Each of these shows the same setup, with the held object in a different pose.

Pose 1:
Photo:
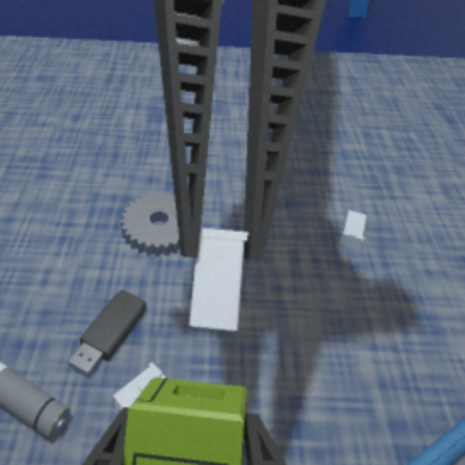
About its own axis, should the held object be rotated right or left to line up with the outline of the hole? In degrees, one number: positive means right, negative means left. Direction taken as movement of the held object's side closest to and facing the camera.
-2

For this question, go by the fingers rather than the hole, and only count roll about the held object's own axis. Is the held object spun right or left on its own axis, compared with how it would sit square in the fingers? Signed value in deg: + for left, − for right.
20

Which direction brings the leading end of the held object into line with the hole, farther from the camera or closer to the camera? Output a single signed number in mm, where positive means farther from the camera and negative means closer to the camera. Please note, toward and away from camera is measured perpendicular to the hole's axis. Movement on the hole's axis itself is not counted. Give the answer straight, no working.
2

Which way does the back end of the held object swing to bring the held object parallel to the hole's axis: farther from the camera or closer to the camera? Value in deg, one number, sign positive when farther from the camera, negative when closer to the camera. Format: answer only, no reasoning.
-3
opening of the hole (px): (199, 391)

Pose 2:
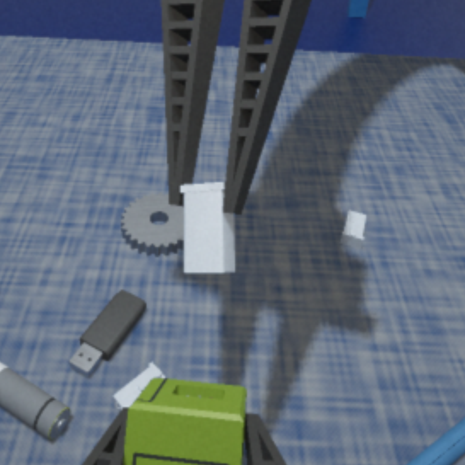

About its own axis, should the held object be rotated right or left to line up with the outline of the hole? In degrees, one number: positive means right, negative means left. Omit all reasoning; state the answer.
21

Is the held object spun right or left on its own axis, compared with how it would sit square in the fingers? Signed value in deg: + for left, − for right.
-1

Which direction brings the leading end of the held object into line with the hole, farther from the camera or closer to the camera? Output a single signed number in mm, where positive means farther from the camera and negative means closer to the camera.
-6

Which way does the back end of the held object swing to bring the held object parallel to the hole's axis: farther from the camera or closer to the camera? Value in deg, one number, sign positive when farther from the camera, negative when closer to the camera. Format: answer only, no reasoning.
-3
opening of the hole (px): (199, 391)

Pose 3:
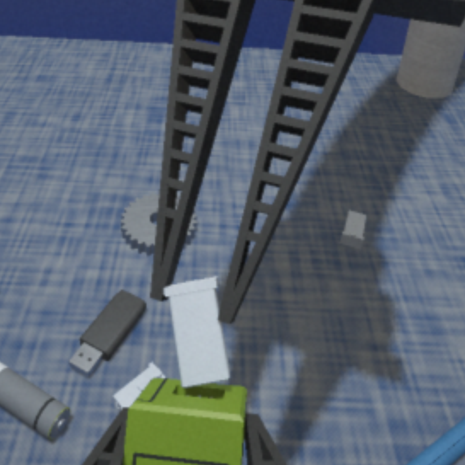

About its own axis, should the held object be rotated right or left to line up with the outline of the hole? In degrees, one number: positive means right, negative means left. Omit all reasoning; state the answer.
-2

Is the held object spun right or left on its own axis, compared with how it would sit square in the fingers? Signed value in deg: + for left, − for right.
-11

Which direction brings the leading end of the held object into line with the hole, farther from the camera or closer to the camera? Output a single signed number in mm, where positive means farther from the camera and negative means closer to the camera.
-1

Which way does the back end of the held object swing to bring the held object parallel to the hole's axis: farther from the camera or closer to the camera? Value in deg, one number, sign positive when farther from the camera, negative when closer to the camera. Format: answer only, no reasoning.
-1
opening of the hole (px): (199, 391)

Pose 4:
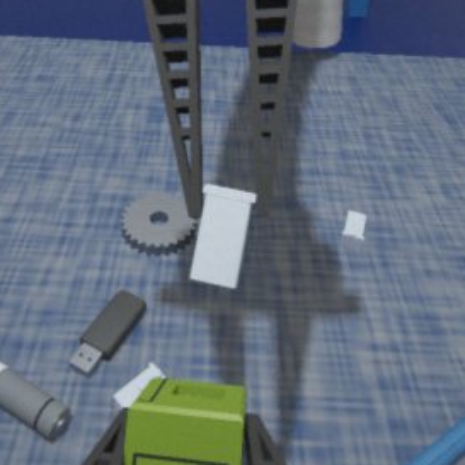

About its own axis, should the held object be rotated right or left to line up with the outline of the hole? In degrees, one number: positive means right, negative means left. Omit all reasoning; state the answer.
0

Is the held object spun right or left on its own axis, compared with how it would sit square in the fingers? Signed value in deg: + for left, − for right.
1

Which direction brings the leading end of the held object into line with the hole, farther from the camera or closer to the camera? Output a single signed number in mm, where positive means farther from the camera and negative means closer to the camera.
3

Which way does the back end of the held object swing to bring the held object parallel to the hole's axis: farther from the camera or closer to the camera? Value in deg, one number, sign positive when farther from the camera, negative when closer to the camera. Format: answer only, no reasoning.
6
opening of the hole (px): (199, 391)

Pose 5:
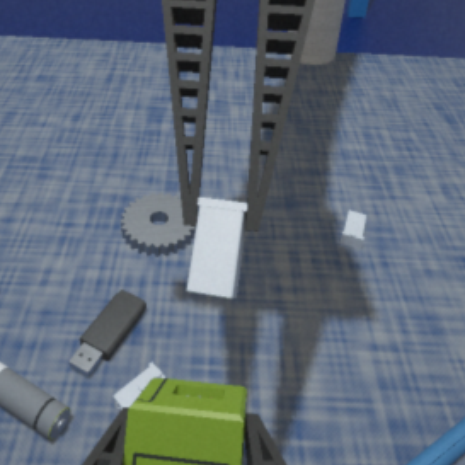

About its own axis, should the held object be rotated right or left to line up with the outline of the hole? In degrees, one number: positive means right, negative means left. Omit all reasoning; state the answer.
6

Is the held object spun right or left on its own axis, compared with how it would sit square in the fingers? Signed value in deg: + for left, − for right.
9

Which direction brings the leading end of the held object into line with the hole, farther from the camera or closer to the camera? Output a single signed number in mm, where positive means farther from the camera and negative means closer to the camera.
1

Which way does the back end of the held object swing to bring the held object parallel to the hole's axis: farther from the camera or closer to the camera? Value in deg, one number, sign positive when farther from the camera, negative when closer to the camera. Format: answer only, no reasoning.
-3
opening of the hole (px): (199, 391)

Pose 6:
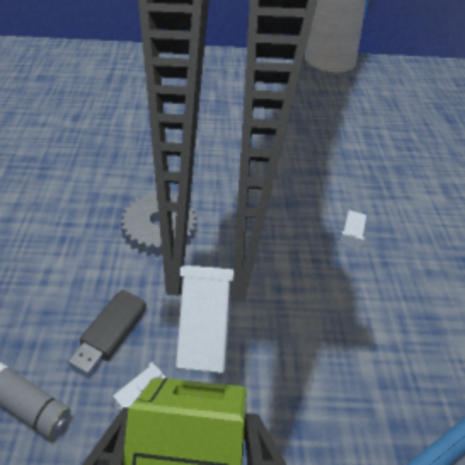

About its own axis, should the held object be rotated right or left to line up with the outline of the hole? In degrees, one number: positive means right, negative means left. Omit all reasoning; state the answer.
0

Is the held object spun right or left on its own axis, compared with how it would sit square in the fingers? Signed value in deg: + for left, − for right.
0

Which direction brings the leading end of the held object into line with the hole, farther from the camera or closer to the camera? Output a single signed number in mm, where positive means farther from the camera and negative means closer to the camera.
0

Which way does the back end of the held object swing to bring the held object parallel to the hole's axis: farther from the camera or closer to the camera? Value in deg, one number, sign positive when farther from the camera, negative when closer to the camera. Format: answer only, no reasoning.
0
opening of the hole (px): (199, 391)

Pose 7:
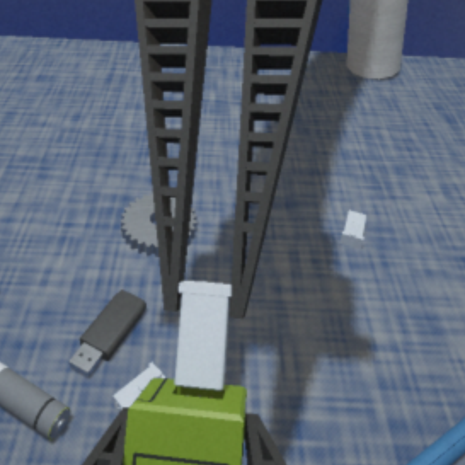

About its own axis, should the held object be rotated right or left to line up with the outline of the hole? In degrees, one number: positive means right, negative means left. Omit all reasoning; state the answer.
0

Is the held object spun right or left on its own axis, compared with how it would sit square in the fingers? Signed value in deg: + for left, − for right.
-6

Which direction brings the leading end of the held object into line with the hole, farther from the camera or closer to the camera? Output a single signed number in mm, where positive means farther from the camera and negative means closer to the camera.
0

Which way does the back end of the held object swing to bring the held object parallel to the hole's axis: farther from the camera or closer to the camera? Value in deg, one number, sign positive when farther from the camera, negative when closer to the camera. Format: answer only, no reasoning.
0
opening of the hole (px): (199, 391)

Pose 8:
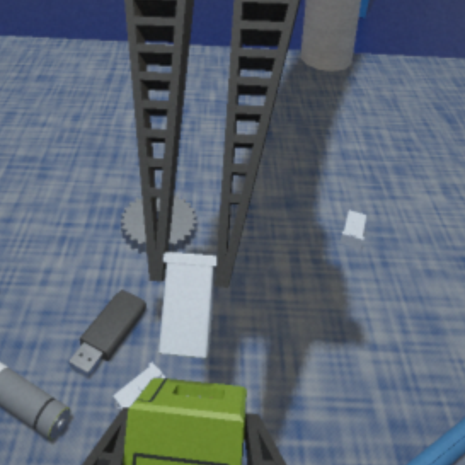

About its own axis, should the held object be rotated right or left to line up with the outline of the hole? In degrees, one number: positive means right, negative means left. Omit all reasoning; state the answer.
0

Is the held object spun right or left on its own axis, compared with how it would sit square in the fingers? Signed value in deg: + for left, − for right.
0

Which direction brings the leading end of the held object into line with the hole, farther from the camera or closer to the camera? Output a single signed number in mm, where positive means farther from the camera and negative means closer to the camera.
1

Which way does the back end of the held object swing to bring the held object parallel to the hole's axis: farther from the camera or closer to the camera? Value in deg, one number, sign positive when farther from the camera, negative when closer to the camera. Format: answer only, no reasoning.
0
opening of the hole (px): (199, 391)
